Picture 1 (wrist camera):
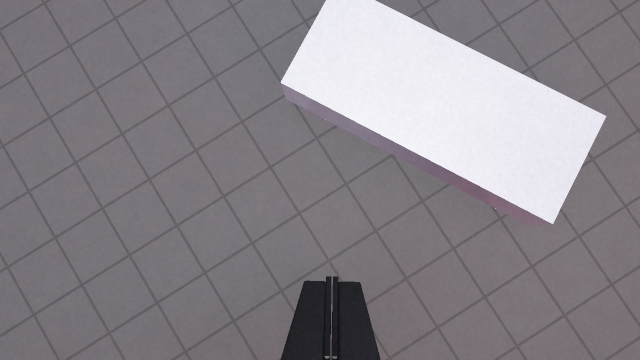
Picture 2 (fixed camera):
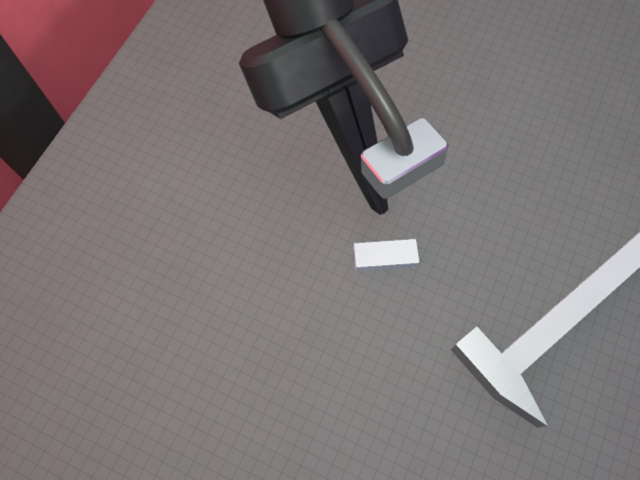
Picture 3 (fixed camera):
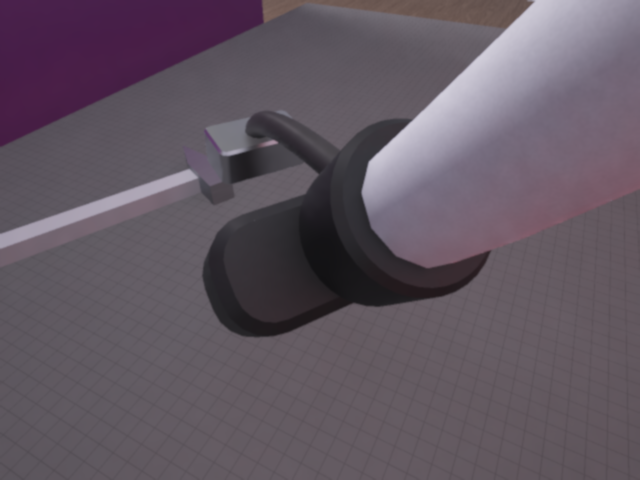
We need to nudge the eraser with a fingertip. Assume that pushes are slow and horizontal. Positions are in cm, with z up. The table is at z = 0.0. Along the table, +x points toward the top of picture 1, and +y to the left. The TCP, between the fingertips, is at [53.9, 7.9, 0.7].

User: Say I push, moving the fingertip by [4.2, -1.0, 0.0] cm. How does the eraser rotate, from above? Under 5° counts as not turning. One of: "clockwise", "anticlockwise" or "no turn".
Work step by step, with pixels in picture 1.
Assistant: The push goes from [331, 306] to [383, 77].
In picture 1, it goes mostly up.
The center of mass is at [435, 107].
The push's line passes left of the center of mass.
Pushing up, left of the center of mass, turns it clockwise.
Answer: clockwise

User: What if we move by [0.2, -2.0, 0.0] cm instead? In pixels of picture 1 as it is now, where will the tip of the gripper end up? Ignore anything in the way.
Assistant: [446, 296]

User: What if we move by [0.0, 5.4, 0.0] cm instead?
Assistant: [33, 305]
